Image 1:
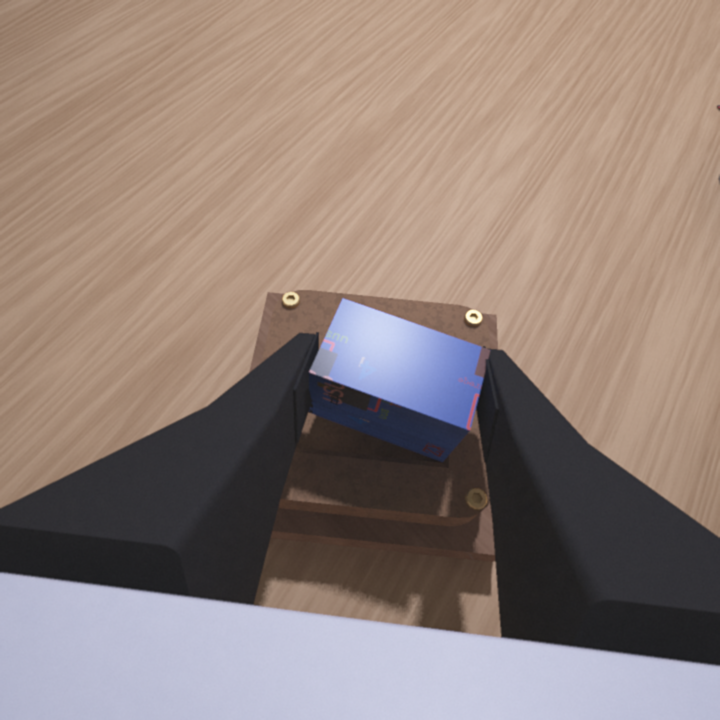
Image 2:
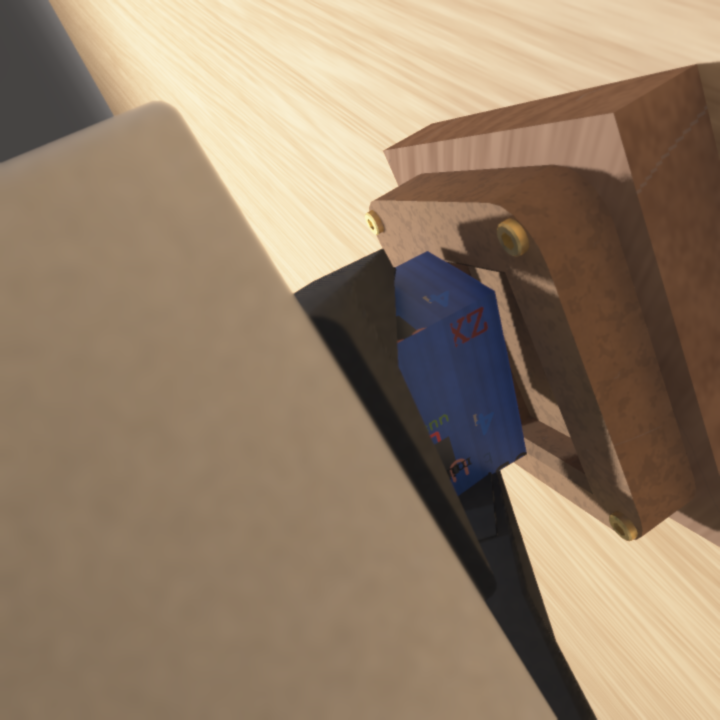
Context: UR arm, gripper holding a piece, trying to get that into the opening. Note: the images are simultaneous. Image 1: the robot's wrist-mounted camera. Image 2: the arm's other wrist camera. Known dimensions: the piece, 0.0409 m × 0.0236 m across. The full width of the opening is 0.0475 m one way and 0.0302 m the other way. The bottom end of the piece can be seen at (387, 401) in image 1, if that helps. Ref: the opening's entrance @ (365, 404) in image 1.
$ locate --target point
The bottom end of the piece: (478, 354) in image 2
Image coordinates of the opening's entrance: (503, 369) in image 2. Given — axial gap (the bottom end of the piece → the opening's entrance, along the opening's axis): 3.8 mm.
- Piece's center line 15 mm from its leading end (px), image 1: (395, 380)
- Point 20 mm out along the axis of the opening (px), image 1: (368, 375)
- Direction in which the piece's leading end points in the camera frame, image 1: [-0.10, 0.47, 0.88]
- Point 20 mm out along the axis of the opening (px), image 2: (425, 420)
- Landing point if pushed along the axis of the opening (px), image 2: (493, 344)
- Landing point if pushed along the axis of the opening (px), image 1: (386, 406)
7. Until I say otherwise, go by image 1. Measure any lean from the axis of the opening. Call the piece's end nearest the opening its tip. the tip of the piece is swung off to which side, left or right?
left
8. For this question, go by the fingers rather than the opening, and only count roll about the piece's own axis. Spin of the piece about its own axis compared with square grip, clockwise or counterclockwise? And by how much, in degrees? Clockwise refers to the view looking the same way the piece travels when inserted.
12.8 degrees clockwise
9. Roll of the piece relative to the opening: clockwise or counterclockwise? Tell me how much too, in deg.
13.8 degrees clockwise
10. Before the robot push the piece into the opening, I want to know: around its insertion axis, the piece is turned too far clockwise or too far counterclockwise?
Too far clockwise
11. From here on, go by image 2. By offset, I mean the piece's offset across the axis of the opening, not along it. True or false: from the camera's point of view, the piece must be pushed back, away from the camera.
True
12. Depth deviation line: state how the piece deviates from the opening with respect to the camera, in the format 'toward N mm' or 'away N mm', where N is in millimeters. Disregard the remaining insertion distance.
toward 3 mm
